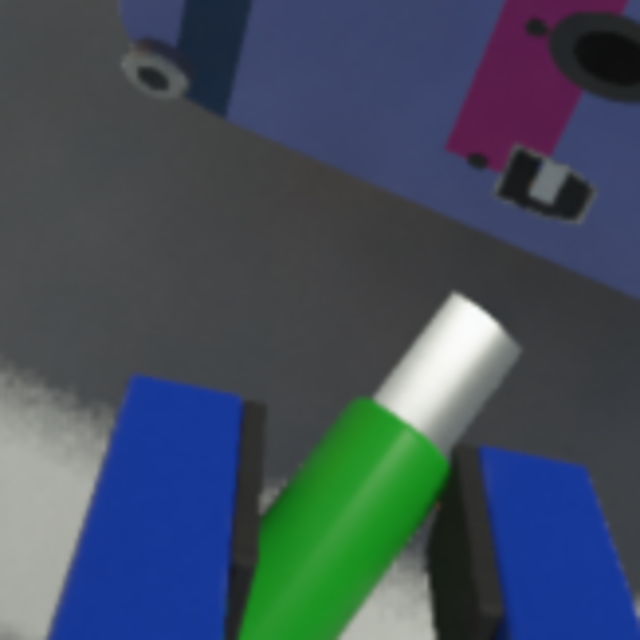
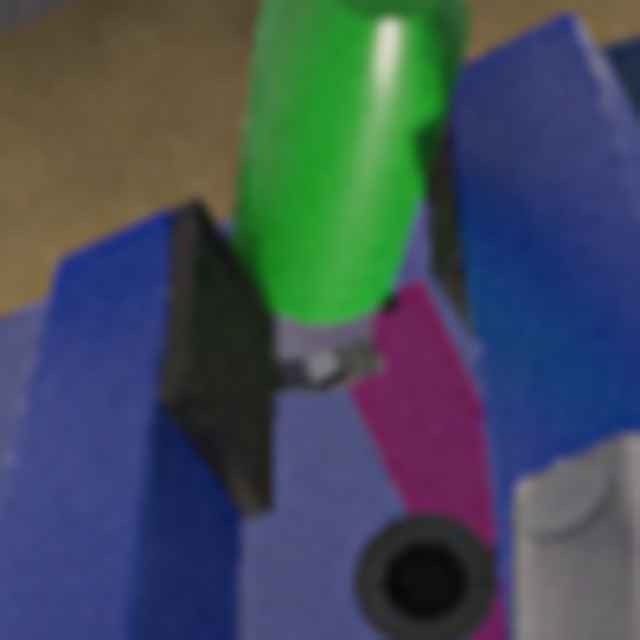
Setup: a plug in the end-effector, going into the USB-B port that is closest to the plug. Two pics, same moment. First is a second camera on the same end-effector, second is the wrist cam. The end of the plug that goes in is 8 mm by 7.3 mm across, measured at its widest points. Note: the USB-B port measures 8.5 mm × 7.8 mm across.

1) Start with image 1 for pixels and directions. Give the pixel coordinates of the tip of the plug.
x=483, y=331
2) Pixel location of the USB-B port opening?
x=546, y=188
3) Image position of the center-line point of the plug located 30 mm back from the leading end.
x=266, y=621
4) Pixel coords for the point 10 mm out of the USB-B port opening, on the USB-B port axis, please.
x=513, y=277
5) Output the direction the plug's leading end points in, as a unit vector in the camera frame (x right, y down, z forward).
[0.60, -0.67, 0.44]
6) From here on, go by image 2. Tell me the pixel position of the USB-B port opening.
x=310, y=337
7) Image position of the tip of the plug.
x=298, y=306
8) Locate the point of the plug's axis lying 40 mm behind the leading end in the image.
x=357, y=55
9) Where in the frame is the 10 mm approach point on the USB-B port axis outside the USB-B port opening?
x=299, y=325
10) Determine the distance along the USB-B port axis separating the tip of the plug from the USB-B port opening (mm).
15.8 mm
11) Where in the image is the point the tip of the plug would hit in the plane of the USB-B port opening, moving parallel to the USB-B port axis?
x=315, y=327
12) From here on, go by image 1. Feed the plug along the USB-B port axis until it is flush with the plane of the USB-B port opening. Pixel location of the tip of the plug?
x=537, y=188
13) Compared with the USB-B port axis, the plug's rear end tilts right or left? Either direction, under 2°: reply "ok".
left
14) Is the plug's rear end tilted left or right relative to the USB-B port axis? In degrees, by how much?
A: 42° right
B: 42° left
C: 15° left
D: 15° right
C
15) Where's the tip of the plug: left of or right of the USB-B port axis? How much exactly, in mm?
left, 0.8 mm
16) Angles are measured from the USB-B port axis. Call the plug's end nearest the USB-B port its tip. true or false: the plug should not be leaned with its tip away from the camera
false
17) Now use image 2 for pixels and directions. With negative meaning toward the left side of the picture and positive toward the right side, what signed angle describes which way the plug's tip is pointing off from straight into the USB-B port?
-9°
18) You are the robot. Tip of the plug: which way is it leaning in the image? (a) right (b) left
b
